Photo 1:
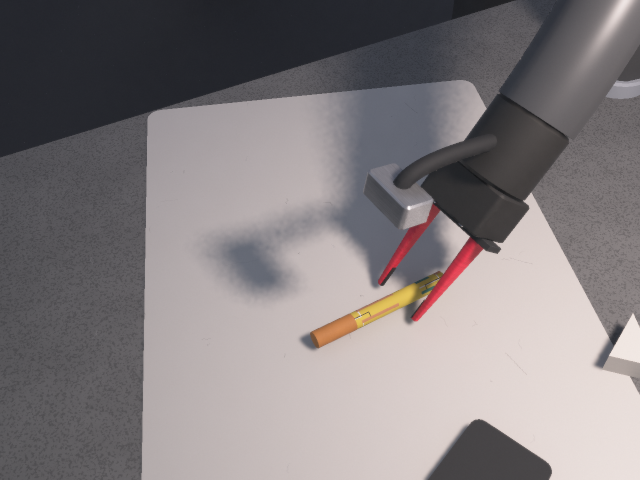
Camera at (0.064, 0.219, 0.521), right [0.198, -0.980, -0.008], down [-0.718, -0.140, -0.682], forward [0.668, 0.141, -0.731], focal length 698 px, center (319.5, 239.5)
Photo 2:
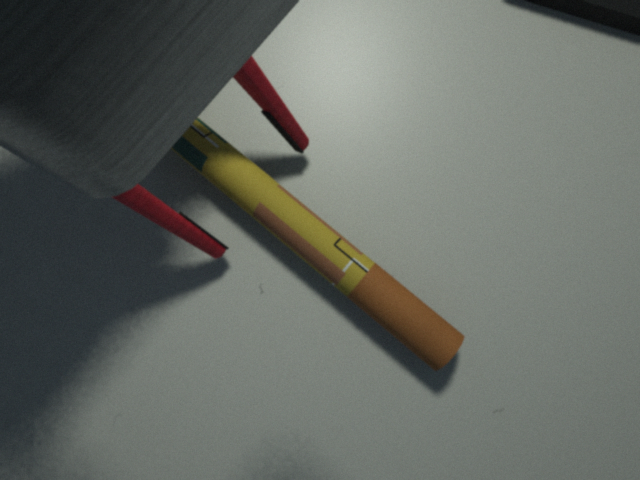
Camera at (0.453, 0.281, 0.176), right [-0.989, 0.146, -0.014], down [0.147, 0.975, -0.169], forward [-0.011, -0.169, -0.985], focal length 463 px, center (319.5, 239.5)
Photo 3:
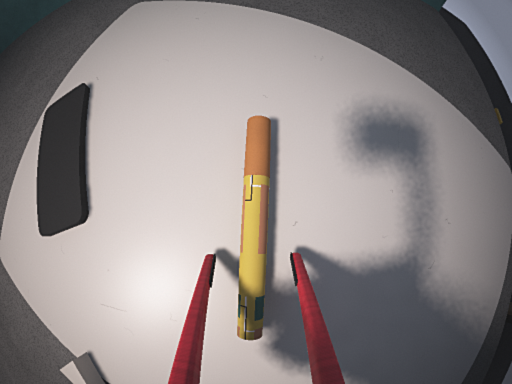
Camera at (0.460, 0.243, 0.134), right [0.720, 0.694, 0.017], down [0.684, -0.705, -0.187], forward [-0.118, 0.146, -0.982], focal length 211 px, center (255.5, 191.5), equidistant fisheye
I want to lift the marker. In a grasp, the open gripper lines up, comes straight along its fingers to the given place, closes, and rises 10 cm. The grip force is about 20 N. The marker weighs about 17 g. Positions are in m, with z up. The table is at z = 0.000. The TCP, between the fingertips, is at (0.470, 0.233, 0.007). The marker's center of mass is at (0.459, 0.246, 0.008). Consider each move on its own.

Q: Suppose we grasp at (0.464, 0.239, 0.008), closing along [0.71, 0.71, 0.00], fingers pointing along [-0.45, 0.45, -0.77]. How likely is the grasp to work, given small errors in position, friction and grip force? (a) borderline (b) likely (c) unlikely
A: b

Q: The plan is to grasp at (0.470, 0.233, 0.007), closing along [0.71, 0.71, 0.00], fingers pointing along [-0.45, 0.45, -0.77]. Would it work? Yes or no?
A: Yes

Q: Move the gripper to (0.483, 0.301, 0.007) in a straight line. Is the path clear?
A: No

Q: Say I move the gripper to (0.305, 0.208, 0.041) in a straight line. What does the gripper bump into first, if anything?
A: The marker

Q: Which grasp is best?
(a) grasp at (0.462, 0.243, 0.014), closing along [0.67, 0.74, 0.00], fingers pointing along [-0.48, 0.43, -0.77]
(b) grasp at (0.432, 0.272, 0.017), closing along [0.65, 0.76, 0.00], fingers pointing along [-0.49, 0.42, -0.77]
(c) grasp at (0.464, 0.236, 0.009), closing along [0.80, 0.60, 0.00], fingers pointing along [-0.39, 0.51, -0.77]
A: (c)

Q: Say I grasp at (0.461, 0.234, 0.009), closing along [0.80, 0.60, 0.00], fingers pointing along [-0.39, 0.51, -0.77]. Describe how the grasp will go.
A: It's held firmly, and lifts cleanly.

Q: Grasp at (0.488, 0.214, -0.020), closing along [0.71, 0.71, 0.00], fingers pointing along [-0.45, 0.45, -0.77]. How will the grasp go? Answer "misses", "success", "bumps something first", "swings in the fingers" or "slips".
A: bumps something first

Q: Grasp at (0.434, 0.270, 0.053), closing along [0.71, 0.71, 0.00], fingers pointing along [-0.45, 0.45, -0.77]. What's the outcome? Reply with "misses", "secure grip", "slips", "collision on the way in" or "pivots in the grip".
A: misses

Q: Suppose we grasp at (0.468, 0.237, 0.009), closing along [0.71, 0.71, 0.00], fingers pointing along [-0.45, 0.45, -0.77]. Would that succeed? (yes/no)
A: yes

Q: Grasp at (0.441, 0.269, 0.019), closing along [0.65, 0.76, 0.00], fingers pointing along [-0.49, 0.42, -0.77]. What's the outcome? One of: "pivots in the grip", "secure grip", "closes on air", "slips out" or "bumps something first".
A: closes on air

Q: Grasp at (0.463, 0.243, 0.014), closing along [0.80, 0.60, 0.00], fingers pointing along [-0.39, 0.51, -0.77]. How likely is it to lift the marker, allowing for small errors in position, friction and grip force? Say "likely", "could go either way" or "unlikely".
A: could go either way
